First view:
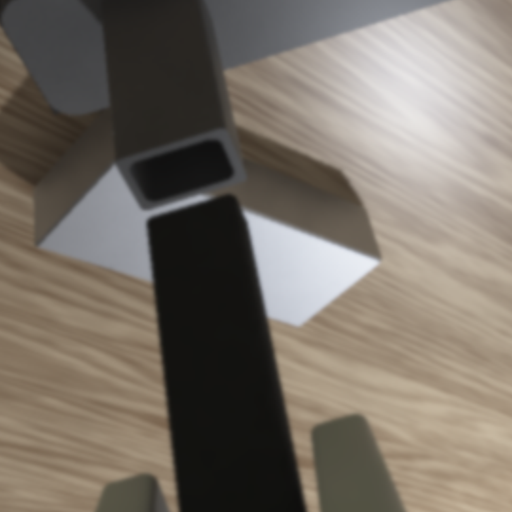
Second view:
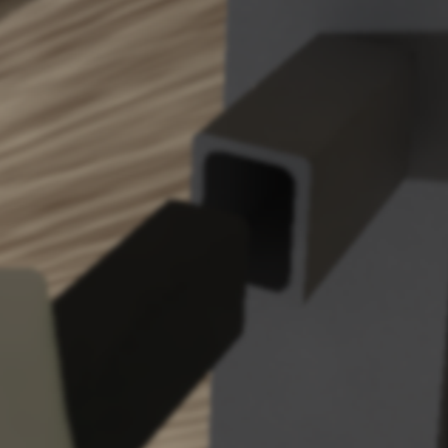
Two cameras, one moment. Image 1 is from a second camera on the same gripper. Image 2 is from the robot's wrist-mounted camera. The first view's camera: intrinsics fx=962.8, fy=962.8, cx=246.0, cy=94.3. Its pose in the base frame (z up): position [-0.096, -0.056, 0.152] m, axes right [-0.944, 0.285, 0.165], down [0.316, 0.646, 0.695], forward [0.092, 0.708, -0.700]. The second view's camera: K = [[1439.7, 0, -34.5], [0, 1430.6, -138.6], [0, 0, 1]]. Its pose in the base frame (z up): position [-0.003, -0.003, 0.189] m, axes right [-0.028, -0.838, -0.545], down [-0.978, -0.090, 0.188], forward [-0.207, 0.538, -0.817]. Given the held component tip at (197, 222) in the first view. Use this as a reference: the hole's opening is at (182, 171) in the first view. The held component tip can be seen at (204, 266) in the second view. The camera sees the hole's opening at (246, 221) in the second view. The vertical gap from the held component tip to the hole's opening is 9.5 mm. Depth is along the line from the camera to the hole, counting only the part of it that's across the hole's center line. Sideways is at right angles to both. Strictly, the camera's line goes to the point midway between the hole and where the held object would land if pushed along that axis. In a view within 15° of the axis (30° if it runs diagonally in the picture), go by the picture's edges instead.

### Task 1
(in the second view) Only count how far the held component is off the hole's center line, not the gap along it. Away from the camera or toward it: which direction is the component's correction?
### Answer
Toward the camera.

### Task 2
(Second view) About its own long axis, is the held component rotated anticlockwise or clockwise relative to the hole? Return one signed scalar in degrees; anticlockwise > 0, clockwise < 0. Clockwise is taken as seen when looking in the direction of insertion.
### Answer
0

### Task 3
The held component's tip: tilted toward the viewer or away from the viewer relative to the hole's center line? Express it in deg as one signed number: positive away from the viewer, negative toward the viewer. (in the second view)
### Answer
0
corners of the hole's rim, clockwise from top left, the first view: (125, 164), (219, 135), (237, 177), (148, 204)
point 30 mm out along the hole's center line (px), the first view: (211, 351)
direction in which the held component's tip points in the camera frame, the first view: [-0.16, -0.70, 0.70]
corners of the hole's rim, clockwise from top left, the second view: (204, 146), (297, 169), (290, 297), (199, 270)
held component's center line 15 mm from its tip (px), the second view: (134, 336)
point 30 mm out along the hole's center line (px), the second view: (110, 359)
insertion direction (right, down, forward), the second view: [0.55, -0.19, 0.82]
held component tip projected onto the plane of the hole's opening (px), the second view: (242, 228)
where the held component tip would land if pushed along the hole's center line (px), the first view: (189, 171)
